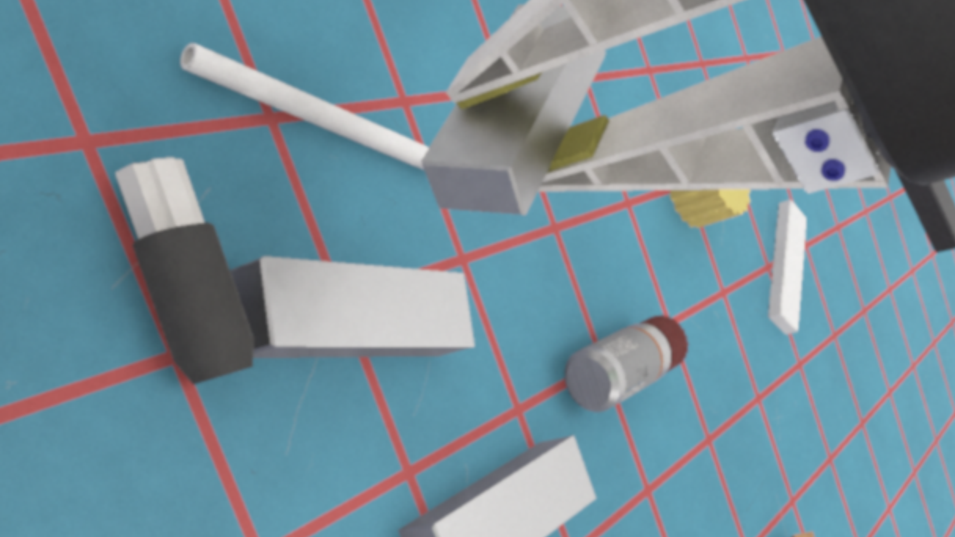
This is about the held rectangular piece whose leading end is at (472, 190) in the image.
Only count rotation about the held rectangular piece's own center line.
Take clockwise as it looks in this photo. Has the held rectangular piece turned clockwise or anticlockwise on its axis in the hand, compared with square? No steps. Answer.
Clockwise
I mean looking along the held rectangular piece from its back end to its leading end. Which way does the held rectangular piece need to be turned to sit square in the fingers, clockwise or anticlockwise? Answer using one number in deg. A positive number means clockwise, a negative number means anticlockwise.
+23
